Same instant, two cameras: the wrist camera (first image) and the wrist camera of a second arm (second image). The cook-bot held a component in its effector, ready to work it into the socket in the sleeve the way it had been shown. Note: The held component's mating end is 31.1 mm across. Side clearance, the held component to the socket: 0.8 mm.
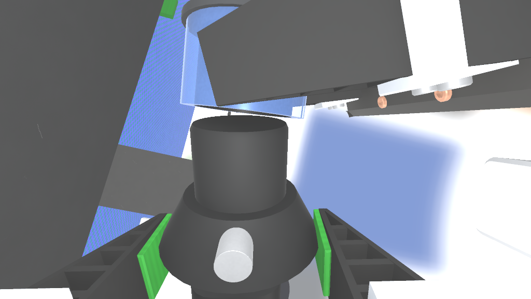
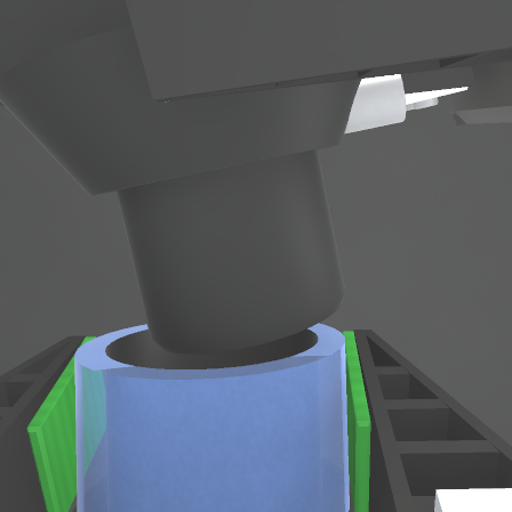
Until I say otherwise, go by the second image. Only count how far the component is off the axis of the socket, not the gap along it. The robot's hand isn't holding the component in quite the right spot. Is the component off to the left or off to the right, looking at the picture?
It's off to the right.
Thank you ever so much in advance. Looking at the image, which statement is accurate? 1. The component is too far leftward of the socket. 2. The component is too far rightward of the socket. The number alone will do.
2
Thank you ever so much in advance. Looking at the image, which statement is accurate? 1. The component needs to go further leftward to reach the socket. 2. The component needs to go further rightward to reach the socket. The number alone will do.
1
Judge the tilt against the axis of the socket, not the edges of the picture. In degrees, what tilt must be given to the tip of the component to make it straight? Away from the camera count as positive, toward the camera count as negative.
-4.8°
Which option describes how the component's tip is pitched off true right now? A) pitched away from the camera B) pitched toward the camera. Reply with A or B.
A
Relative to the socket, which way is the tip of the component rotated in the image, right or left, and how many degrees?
Right, 10.8 degrees
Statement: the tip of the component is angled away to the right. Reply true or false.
true
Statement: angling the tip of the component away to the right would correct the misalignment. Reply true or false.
false
